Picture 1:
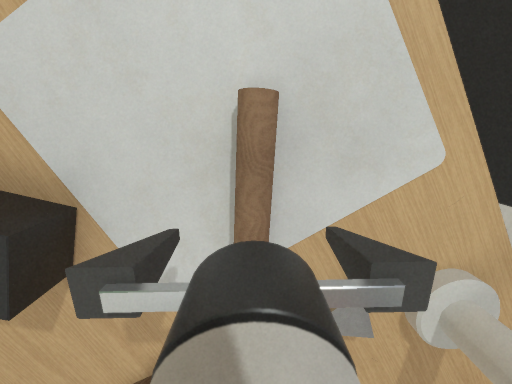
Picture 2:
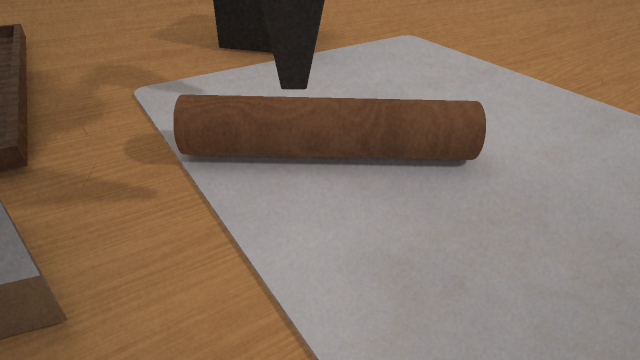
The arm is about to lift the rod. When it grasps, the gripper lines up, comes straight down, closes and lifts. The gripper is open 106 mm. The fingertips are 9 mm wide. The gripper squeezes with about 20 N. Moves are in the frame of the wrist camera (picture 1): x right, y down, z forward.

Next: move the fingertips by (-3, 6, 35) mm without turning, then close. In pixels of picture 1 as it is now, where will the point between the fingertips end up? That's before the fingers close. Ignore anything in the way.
(249, 232)

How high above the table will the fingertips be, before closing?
32 mm

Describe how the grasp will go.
It slips out as the fingers close.
